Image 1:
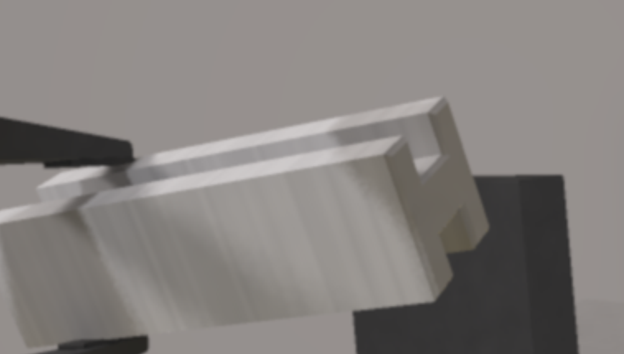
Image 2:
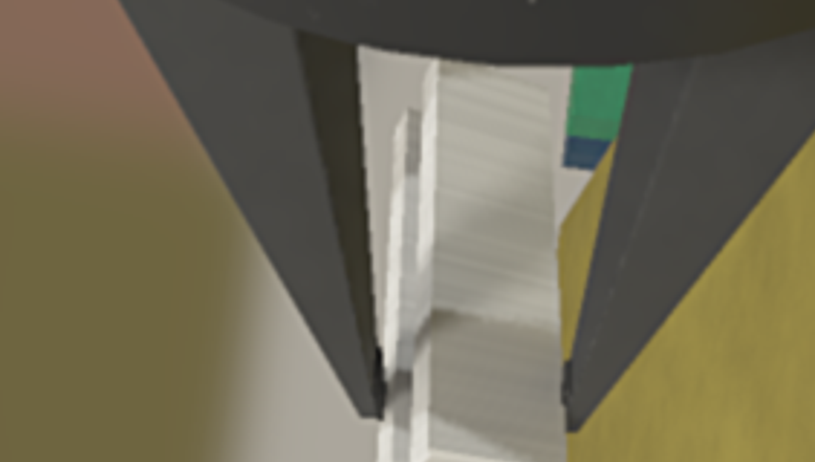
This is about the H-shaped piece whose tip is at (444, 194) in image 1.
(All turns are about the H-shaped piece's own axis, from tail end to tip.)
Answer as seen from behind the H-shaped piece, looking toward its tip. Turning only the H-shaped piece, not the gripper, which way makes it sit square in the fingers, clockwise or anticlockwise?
anticlockwise
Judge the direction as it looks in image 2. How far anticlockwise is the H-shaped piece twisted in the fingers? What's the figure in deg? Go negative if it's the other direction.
-21.9
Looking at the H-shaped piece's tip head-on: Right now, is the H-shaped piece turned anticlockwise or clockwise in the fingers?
anticlockwise
